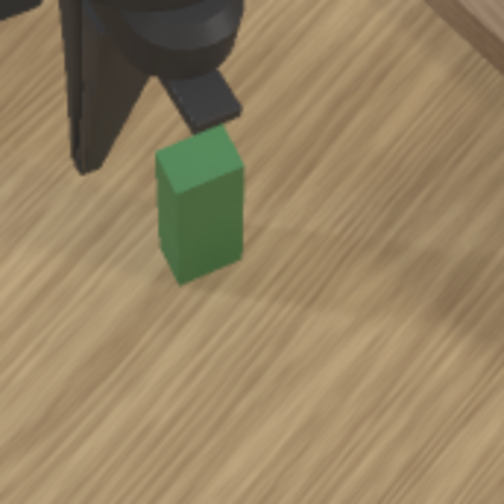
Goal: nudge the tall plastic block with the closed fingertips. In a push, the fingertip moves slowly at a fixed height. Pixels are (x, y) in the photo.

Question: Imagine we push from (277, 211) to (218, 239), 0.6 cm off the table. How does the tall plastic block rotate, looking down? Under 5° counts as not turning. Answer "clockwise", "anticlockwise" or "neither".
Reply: neither
